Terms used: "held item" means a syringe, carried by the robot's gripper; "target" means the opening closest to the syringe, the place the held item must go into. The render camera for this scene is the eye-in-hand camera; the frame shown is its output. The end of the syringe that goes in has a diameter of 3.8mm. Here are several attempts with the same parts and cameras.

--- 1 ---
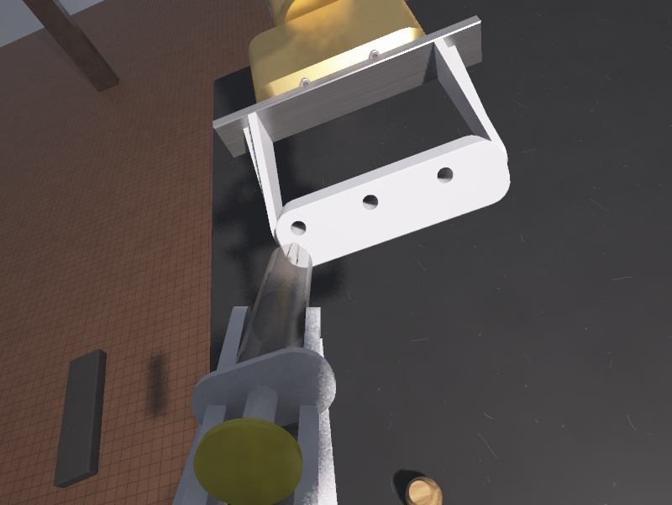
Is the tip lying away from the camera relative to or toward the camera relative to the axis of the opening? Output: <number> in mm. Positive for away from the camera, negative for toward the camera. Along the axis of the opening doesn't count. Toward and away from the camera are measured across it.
0.0
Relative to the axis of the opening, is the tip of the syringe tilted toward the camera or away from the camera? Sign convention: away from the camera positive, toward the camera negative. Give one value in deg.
0.0
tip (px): (294, 246)

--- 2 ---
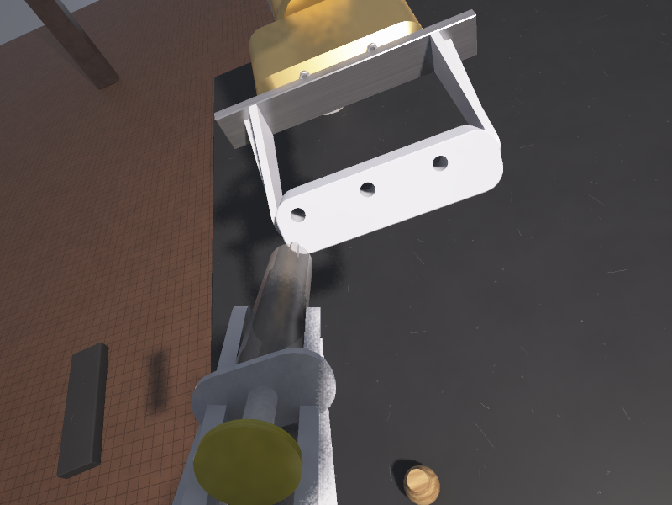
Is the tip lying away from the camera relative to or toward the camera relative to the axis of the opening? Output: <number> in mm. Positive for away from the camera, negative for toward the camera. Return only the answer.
2.5
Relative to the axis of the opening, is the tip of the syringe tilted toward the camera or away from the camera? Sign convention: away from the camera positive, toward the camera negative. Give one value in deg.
0.0
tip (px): (294, 246)

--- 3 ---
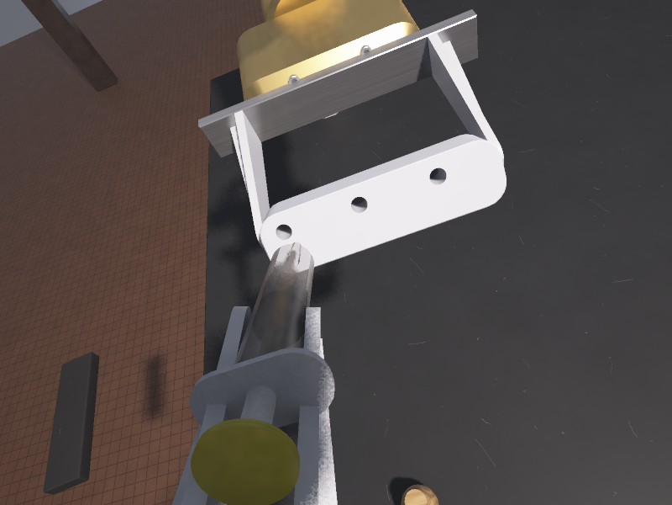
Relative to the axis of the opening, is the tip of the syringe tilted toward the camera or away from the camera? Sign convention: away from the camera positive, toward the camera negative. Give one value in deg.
-0.3
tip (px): (296, 246)
